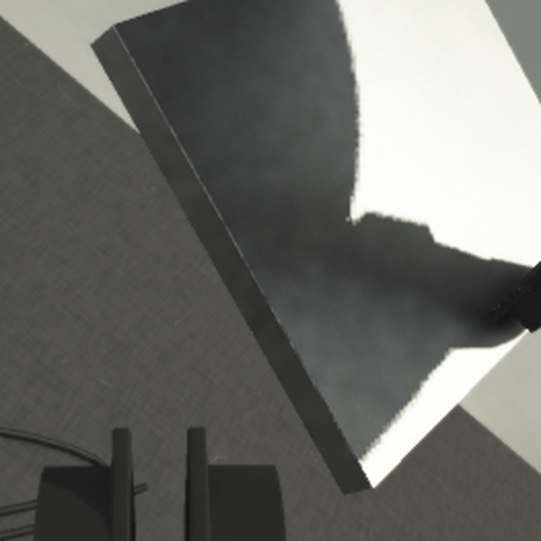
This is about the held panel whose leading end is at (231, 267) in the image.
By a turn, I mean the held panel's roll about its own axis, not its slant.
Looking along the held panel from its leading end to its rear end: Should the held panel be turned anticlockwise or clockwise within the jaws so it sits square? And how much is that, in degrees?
18.2 deg anticlockwise
